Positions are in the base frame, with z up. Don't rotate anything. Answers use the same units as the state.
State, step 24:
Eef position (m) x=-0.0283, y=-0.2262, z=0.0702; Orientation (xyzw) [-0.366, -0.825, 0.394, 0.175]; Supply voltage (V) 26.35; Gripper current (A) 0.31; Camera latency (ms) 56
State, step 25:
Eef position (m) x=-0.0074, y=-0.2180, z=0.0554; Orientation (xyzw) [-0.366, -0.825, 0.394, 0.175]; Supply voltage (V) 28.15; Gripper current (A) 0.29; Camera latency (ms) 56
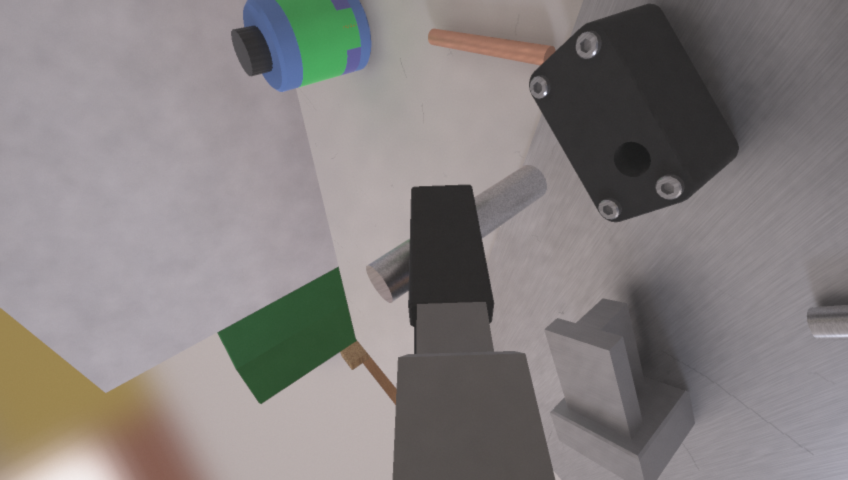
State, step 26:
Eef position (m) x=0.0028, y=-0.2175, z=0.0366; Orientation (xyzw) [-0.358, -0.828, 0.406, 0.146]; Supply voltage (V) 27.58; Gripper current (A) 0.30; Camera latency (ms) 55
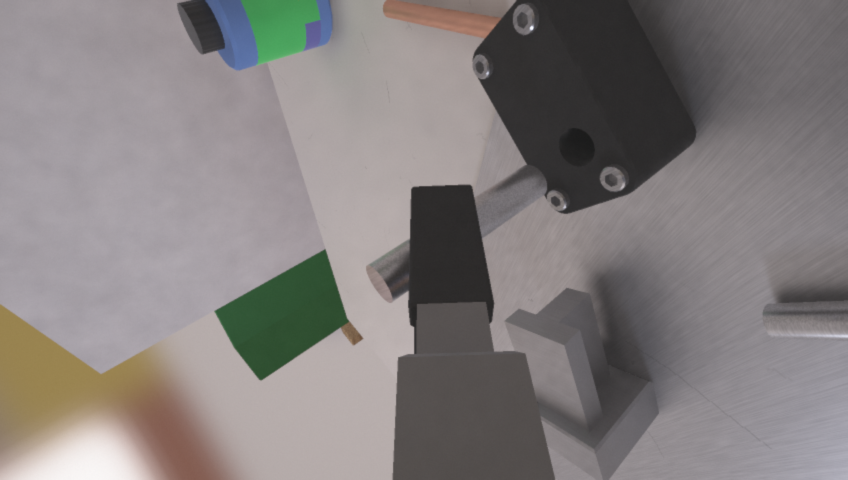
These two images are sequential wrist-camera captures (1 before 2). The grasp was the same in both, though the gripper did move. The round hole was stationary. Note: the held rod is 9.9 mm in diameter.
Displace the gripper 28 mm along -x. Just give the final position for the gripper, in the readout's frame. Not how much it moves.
x=-0.0252, y=-0.2175, z=0.0366
